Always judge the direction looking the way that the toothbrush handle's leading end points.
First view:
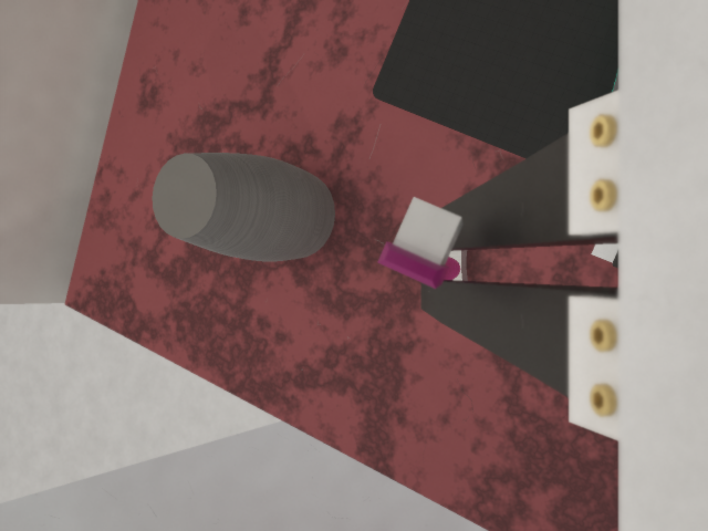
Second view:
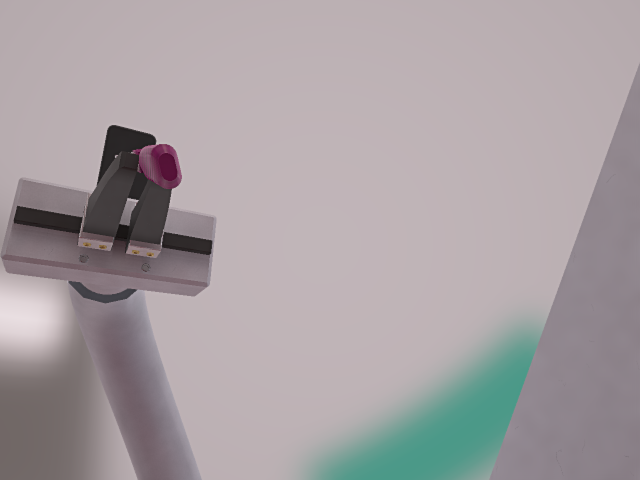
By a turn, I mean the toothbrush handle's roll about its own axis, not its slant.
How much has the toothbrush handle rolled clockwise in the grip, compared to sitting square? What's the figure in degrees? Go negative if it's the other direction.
24
